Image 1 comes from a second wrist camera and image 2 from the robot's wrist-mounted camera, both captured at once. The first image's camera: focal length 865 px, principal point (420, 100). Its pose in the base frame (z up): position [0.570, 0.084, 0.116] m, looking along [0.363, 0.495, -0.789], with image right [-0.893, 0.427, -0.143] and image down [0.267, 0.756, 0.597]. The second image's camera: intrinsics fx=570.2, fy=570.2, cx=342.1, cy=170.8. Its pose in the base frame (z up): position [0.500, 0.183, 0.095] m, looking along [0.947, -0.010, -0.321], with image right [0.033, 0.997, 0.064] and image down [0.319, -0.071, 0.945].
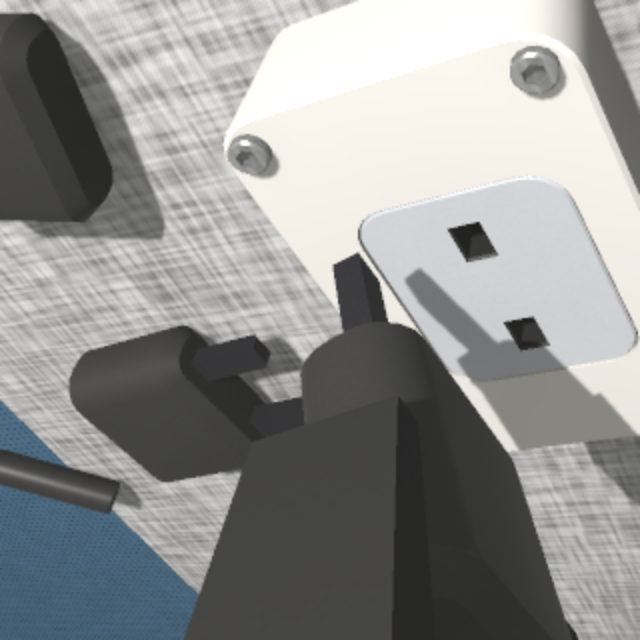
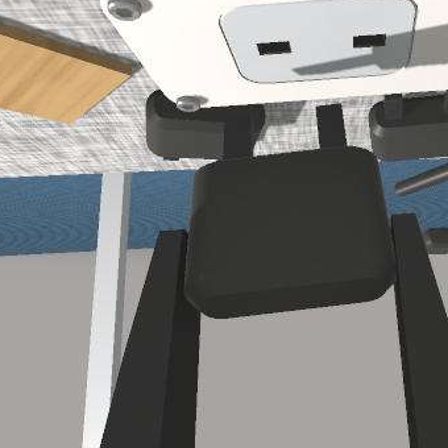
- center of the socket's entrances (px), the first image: (501, 290)
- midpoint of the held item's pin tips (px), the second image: (284, 114)

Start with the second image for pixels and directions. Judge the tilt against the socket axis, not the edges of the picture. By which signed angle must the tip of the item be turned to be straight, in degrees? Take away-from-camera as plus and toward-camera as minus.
-20°

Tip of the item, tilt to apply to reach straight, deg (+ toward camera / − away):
20°
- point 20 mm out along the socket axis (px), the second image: (326, 124)
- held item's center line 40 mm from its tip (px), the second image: (291, 256)

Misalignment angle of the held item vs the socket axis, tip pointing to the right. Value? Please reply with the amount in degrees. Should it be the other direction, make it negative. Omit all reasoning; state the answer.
-1
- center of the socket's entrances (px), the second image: (321, 44)
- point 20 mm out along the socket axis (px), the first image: (491, 401)
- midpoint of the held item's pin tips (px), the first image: (391, 318)
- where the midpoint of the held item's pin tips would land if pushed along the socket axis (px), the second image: (282, 73)
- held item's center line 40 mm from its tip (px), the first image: (452, 589)

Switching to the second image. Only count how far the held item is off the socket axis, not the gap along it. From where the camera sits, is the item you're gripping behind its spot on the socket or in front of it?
Behind

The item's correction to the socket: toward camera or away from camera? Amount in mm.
Toward camera, 12.8 mm.
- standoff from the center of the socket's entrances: 11.3 mm
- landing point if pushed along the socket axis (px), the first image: (403, 260)

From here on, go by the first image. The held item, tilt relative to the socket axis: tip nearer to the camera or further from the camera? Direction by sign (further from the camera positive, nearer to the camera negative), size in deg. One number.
+8

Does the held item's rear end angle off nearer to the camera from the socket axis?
yes
